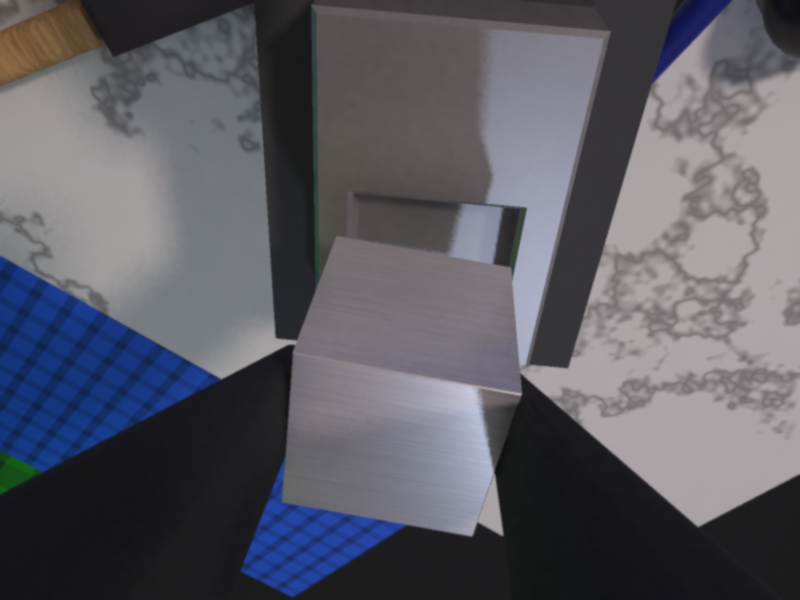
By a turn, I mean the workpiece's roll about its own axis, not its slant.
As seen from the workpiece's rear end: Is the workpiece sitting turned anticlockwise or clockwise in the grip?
clockwise

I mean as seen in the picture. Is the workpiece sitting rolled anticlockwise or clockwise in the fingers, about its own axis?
clockwise

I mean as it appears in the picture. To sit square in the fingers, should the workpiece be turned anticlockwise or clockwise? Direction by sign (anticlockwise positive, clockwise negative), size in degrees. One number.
4

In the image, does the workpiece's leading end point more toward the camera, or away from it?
away

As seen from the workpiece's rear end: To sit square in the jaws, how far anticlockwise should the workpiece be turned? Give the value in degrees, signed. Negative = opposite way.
4
